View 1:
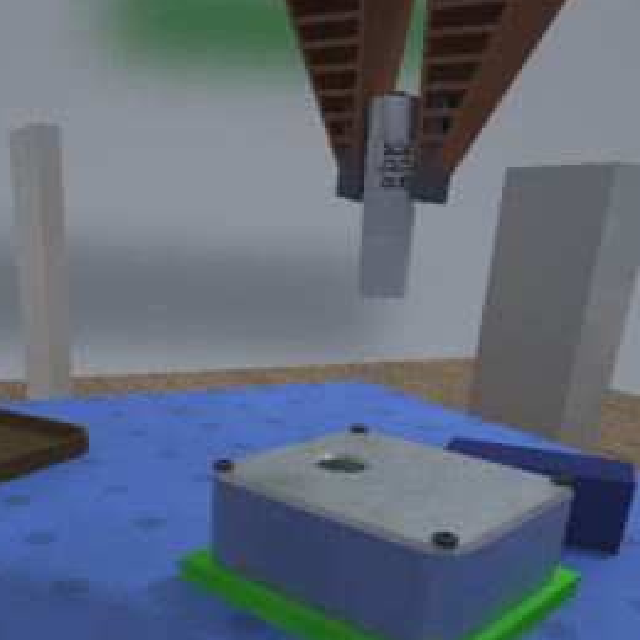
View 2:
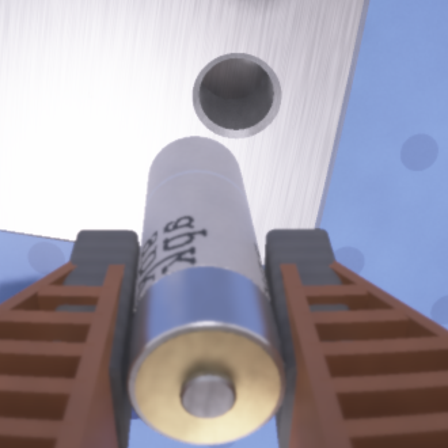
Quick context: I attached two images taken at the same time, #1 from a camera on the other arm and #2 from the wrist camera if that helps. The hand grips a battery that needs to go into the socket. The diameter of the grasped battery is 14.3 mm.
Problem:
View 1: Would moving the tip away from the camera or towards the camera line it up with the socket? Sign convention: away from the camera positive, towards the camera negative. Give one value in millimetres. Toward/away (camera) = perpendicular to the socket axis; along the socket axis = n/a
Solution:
6
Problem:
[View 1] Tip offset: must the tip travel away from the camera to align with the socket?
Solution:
Yes
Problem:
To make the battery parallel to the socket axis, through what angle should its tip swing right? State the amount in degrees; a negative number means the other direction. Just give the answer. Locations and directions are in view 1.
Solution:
-2
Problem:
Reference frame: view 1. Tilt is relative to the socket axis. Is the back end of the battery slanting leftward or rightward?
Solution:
It slants leftward.
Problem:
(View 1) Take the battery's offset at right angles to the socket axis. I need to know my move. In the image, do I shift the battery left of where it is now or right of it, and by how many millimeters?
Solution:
Left of it, 7 mm
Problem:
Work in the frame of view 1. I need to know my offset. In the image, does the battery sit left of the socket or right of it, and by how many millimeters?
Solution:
Right of it, 7 mm
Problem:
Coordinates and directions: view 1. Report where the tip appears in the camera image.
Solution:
(382, 296)
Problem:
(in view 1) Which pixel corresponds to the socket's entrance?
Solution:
(341, 462)
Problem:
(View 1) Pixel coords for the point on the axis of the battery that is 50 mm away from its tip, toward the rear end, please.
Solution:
(396, 98)
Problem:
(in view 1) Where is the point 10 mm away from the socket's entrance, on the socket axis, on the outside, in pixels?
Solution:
(344, 432)
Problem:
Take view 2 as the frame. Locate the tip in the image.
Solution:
(194, 179)
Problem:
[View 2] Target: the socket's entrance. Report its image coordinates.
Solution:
(236, 96)
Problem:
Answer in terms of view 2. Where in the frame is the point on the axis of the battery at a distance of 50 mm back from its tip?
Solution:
(207, 390)
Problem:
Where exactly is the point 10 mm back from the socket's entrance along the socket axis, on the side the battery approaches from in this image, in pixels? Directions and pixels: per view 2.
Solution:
(239, 109)
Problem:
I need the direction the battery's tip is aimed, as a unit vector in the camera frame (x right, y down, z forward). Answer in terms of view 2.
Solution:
[-0.05, -0.34, 0.94]
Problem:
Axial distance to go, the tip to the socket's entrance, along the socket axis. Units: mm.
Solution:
53 mm
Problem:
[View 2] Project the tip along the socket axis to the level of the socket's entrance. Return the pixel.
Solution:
(197, 85)
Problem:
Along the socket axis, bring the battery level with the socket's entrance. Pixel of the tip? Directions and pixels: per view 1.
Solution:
(362, 470)
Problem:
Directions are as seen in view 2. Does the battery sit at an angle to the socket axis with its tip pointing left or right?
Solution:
Left
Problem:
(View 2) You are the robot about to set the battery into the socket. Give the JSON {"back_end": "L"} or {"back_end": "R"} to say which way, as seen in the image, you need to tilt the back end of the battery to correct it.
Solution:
{"back_end": "L"}
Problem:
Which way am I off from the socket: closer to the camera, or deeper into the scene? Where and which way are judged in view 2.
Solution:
Closer to the camera.
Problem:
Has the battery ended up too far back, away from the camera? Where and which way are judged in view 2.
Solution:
No
